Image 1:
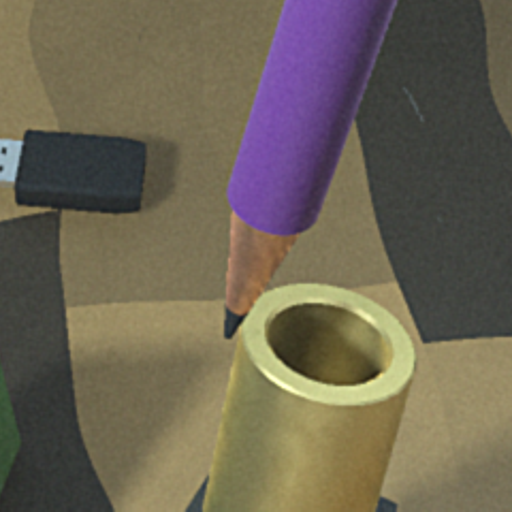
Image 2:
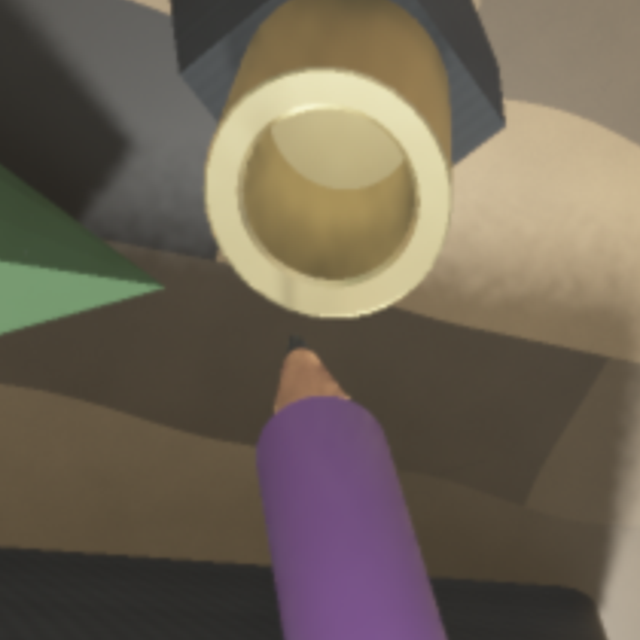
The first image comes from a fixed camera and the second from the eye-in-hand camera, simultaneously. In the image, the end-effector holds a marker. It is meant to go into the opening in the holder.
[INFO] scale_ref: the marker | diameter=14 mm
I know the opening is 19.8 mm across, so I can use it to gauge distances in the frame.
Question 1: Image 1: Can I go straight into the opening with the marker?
Not yet. Tilt the marker's tail end 5 deg left and 8 deg to the far side, pivoting on its leading end. Move the marker 0.016 m right and 0.007 m to the far side. Then push it straight in.
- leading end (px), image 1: (227, 336)
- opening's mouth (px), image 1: (328, 340)
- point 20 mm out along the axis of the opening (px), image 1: (352, 244)
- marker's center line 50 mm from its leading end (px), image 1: (303, 110)
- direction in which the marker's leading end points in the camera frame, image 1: [-0.15, 0.77, 0.62]
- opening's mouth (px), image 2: (328, 198)
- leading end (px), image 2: (295, 339)
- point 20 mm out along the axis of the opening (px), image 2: (318, 257)
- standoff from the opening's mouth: 0.001 m
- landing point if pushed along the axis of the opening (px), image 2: (296, 335)
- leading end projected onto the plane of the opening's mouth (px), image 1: (226, 342)
